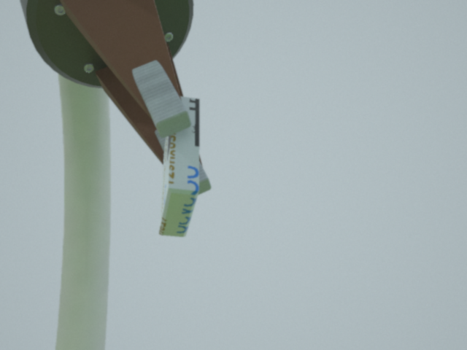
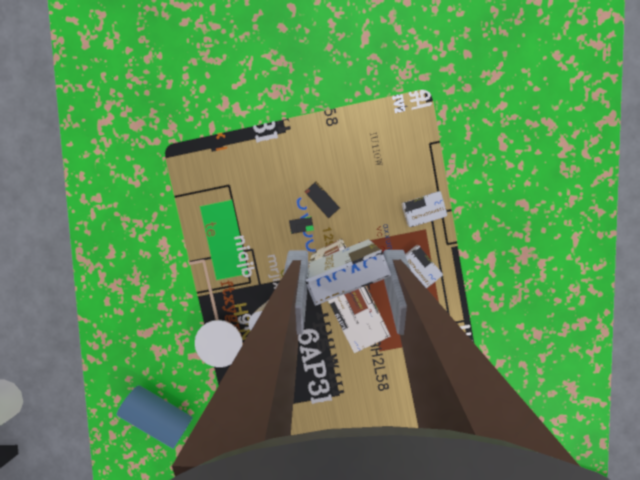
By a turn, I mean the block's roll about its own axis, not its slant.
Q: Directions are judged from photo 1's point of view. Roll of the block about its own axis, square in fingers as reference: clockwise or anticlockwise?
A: clockwise

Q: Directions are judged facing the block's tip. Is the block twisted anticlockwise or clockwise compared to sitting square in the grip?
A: clockwise
